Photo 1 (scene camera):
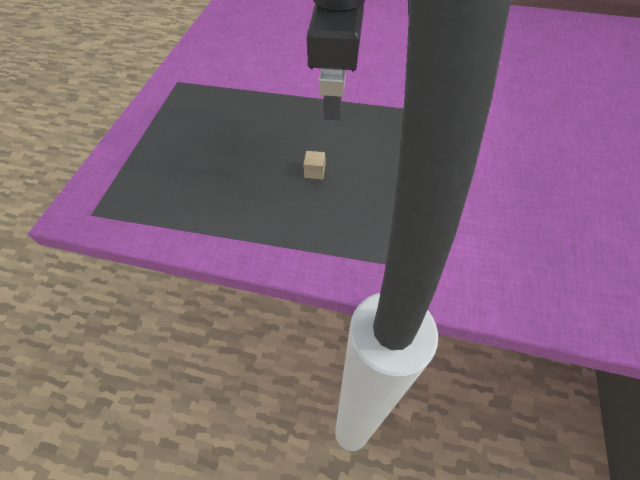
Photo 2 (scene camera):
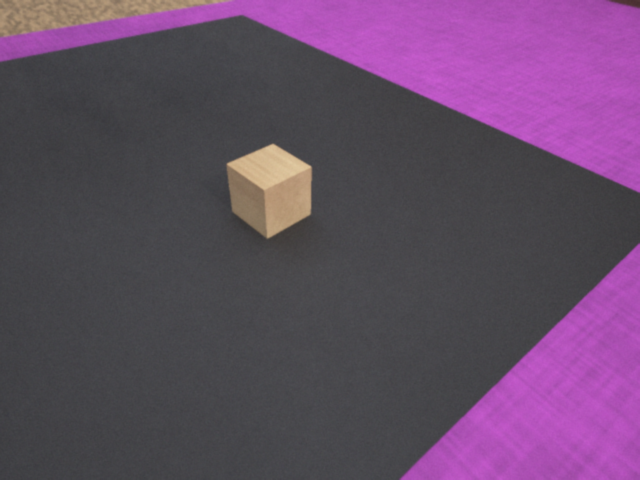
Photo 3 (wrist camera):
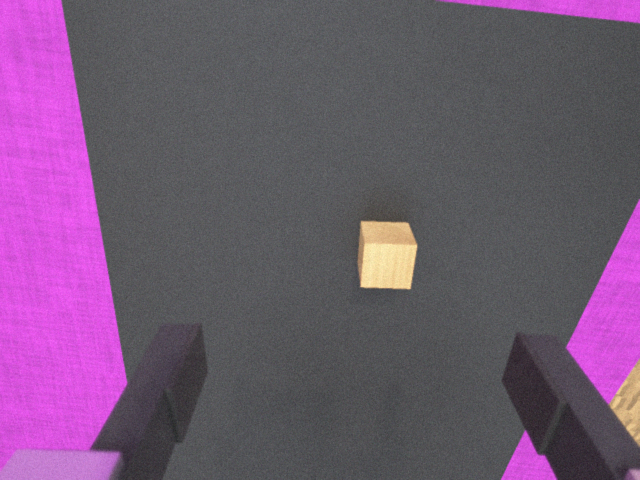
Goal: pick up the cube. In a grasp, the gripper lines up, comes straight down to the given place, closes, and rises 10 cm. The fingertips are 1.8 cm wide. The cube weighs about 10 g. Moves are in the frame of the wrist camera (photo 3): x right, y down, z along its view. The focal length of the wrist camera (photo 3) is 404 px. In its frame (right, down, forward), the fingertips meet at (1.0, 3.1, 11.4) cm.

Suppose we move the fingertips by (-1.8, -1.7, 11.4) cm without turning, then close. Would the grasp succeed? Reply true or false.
false

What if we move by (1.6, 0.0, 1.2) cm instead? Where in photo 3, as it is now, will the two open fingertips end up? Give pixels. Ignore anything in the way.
(267, 336) and (541, 345)

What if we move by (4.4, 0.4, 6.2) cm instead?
(346, 317) and (542, 323)
